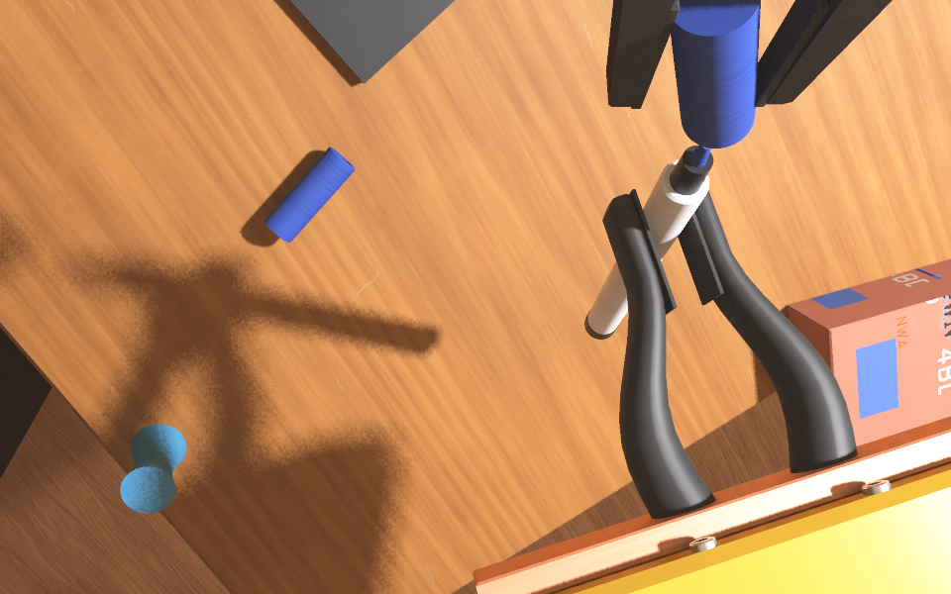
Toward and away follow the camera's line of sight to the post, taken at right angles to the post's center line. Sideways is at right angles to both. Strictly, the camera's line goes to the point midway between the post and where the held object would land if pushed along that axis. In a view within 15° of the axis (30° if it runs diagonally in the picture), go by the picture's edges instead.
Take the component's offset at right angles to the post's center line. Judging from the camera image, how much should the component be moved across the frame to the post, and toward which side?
0.8 mm toward the right

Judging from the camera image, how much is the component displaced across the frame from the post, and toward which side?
0.8 mm toward the left

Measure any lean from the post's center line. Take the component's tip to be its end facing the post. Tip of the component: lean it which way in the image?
Left

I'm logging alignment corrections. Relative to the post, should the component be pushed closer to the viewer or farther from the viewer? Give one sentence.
It should be pushed farther from the viewer.

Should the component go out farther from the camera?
Yes

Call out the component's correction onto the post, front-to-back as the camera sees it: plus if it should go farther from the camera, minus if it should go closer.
+1.5 mm
